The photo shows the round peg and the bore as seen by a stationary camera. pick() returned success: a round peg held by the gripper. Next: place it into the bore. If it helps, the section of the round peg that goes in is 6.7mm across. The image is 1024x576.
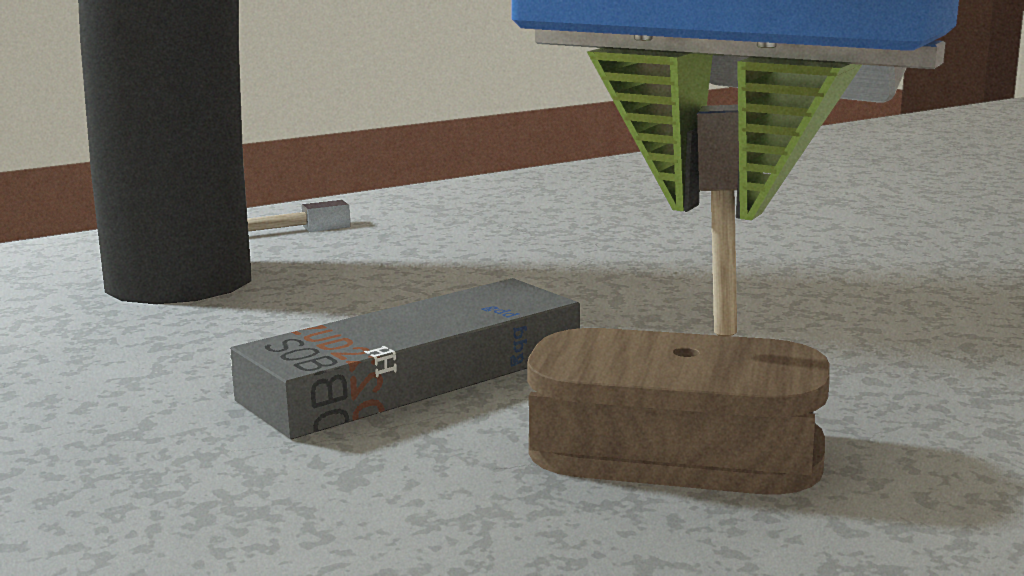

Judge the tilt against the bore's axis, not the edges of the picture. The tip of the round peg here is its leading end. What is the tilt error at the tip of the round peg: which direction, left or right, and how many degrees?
Right, 3.1°
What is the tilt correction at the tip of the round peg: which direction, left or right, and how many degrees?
Left, 3.1°
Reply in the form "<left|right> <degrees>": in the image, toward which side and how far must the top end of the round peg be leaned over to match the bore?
right 3.1
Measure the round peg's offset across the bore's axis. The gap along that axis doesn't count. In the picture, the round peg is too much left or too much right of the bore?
Too much right
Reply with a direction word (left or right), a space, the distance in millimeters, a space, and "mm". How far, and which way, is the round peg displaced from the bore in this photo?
right 11 mm
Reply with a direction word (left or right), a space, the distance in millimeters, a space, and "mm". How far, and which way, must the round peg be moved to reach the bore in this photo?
left 11 mm
